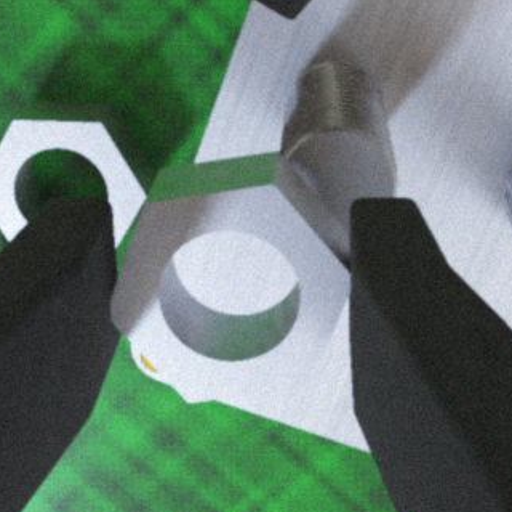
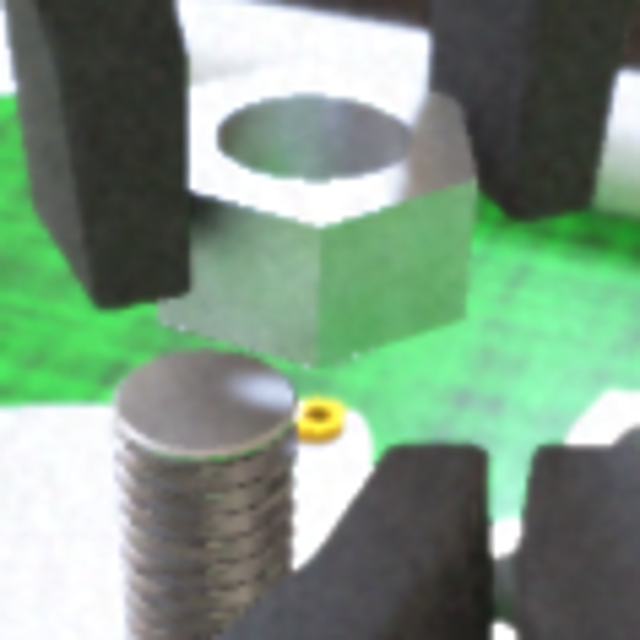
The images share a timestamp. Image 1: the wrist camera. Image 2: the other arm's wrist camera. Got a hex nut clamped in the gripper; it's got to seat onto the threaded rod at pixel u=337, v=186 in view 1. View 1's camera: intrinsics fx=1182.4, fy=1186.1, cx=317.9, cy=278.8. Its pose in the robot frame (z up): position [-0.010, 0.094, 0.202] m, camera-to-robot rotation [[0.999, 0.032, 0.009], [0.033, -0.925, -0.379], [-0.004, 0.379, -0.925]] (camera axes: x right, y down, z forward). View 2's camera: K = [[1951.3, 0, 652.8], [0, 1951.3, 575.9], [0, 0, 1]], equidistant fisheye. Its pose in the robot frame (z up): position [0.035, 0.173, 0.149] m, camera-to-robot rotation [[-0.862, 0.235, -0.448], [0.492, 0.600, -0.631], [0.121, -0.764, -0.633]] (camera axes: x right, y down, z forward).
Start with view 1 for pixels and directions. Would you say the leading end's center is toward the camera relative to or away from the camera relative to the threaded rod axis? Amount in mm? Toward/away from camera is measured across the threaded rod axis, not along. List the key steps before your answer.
View 1: leading end at (238, 255), threaded rod at (337, 186)
View 2: leading end at (308, 277), threaded rod at (204, 397)
Let g be the gap along the axis, d the offset away from view 1's camera, and s the offset to the right in view 1
s ≈ -11.9 mm
In view 1 it looks 8.2 mm out along the axis: 0.31 g + 0.94 d + 0.12 s = 8.2
In view 2 it looks 10.1 mm out along the axis: 0.82 g + 0.55 d - 0.15 s = 10.1
Solving: g = 4.2 mm, d = 8.9 mm
So: away, 8.9 mm
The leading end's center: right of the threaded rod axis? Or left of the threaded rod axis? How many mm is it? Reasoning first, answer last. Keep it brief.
Leading end at (238, 255), threaded rod at (337, 186)
Gap along the axis ≈ 4.2 mm
Pushed straight on, it lands at (240, 243)
Its miss has a component of 92.1 px left
Scale that way ≈ 7.76 px/mm
Offset = 92.1 / 7.76 = 11.9 mm
So: left, 11.9 mm
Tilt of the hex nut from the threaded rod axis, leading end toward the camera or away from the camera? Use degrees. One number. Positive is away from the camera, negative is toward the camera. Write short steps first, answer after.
Leading end at (238, 255)
10 mm back along its center line: (231, 285)
If it were straight, that would be at (232, 285)
The difference has a component of 0.3 px away from the camera
At about 7.76 px/mm, that's 0.3 / 7.76 = 0.0 mm
Its rear end leans asin(0.0 / 10) = 0° that way
So: 0
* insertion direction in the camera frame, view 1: [0.00, -0.38, 0.93]
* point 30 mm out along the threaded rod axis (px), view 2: (202, 63)
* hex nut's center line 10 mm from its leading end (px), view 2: (311, 174)
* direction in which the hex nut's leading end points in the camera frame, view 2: [-0.12, 0.77, 0.63]
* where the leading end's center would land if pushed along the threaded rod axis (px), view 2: (307, 317)
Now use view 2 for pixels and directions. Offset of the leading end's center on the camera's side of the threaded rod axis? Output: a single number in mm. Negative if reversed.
-12.0
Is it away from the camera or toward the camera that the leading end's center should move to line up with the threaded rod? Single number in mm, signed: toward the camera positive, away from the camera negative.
12.0
